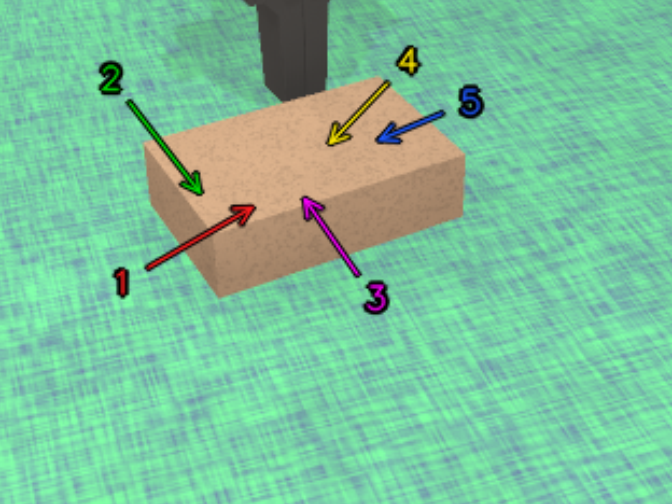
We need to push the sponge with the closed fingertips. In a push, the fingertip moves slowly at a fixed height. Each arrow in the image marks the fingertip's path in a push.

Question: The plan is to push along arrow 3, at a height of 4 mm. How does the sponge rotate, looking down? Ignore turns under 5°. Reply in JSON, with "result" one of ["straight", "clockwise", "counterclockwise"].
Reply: {"result": "straight"}
